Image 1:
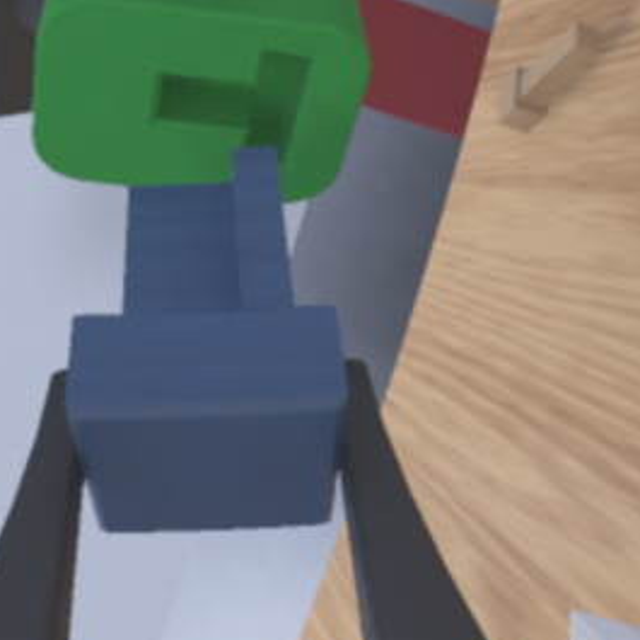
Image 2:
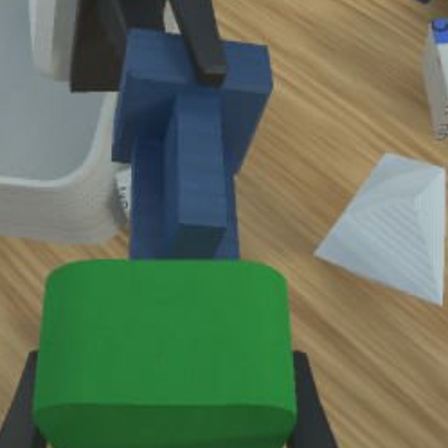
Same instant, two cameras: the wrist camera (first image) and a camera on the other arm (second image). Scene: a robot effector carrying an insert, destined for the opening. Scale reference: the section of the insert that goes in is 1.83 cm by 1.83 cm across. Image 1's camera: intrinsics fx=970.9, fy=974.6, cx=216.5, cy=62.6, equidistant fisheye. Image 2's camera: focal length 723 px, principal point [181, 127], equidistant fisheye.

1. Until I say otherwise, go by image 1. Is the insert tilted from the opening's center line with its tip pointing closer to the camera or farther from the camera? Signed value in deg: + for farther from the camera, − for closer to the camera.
1
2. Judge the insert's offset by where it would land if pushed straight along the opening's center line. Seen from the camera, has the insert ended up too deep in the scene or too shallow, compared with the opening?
Too deep
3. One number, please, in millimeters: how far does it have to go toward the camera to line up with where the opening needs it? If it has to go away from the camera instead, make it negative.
+4.2 mm
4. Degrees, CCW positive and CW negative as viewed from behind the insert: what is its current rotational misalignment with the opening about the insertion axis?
11°
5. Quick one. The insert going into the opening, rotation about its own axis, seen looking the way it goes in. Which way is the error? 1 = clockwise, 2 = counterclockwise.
2
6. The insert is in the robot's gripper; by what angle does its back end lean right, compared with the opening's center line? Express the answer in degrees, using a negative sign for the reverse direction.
2
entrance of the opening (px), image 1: [229, 109]
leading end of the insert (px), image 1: [203, 204]
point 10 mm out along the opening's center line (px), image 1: [230, 160]
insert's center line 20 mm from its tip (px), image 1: [206, 329]
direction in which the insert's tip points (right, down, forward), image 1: [-0.03, -0.59, 0.80]
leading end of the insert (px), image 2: [191, 256]
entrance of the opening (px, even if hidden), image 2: [161, 340]
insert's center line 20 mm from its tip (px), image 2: [188, 158]
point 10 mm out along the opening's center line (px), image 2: [162, 283]
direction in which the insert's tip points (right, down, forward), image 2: [0.02, 0.75, -0.66]
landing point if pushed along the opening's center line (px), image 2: [192, 333]
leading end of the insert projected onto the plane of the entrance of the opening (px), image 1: [204, 133]
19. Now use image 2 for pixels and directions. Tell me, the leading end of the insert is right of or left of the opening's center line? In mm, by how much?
4.7 mm right
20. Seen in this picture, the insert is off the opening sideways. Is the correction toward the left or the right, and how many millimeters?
Toward the left, 4.7 mm
